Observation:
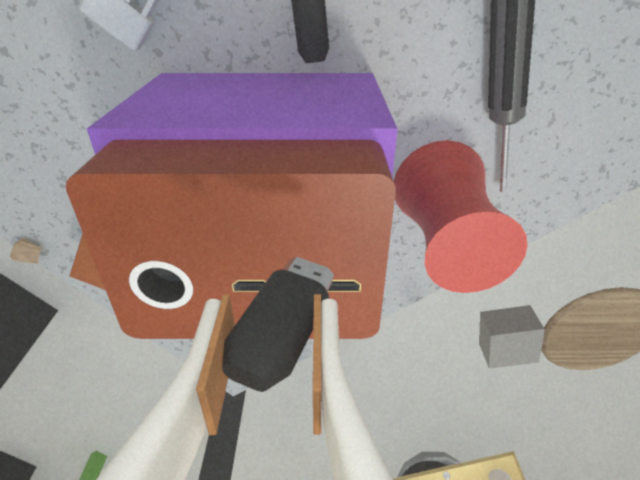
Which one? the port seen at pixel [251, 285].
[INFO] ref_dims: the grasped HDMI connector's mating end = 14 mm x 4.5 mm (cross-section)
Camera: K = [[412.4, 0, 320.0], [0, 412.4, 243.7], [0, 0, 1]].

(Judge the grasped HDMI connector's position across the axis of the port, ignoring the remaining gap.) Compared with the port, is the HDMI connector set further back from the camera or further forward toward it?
Further forward
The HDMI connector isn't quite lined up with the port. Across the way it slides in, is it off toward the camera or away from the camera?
toward
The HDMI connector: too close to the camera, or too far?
Too close
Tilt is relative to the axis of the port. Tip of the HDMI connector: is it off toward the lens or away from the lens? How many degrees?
Toward the lens, 4°
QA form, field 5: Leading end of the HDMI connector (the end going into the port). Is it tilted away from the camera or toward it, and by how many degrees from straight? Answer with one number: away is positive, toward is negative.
-4°
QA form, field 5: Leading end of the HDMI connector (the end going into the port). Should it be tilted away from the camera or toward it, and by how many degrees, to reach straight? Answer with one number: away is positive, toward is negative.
4°
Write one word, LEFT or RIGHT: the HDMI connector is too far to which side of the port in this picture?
RIGHT
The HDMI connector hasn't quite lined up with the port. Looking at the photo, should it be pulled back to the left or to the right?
It should be pulled back to the left.
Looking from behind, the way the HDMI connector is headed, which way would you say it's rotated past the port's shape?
Clockwise.
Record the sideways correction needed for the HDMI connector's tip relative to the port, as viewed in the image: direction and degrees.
Left, 20°
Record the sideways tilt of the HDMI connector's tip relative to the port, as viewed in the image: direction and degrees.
Right, 20°
